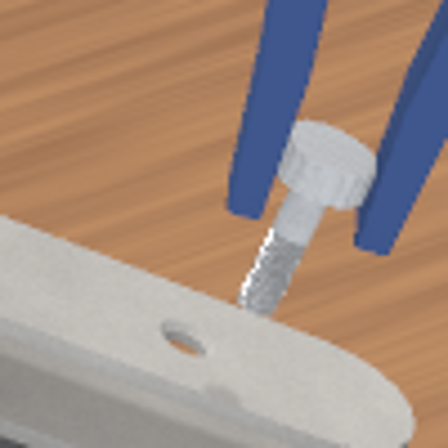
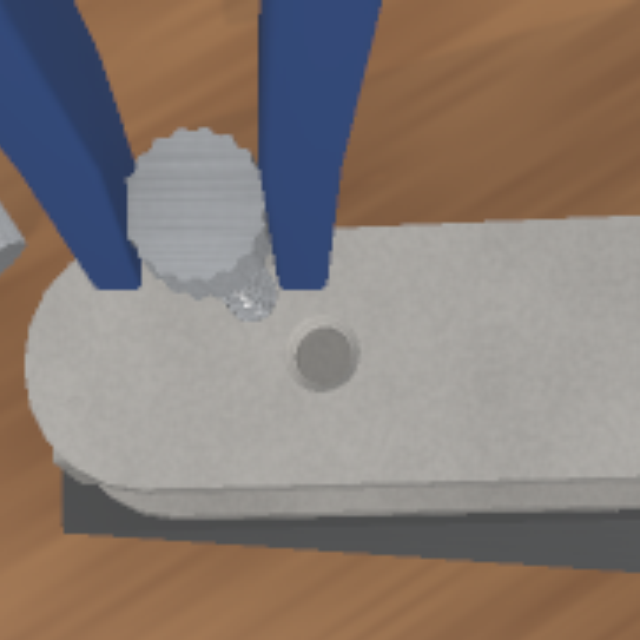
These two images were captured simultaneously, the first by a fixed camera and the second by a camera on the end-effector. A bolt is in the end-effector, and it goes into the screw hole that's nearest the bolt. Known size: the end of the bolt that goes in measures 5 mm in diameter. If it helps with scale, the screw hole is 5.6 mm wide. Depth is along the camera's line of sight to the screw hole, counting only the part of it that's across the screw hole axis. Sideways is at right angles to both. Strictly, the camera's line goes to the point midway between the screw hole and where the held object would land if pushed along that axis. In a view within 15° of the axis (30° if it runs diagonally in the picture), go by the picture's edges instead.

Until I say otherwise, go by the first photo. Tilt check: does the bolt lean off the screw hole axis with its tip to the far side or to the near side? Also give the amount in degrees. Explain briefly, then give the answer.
Tip at [255, 305]
20 mm back along its center line: [322, 169]
If it were straight, that would be at [322, 170]
The difference has a component of 1.0 px to the far side
At about 3.53 px/mm, that's 1.0 / 3.53 = 0.3 mm
Its tail end leans asin(0.3 / 20) = 1° that way, so its tip points to the near side
Answer: Near side, 1 degree
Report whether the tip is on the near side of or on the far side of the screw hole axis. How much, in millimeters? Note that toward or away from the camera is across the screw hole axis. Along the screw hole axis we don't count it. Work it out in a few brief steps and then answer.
The first photo: tip at [255, 305], screw hole at [187, 338]
The second photo: tip at [252, 296], screw hole at [322, 353]
Let g be the gap along the axis, d the offset away from the first photo's camera, and s the offset to the right in the first photo
s ≈ 5.6 mm
In the first photo it looks 7.1 mm out along the axis: 0.89 g + 0.45 d = 7.1
In the second photo it looks 7.4 mm out along the axis: 0.32 g - 0.73 d + 0.6 s = 7.4
Solving: g = 8.8 mm, d = -1.7 mm
Answer: Near side, 1.7 mm
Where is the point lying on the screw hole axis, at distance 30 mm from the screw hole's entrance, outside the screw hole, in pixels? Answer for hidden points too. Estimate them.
[286, 136]
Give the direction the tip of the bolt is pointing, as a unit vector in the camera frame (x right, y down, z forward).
[-0.43, 0.80, 0.41]
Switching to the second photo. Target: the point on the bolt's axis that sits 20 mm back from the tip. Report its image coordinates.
[202, 218]
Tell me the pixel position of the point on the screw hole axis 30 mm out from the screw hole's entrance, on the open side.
[262, 241]
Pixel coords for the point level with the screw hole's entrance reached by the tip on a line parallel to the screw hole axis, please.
[270, 326]
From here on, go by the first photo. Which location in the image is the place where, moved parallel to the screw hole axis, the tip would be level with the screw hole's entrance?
[226, 364]
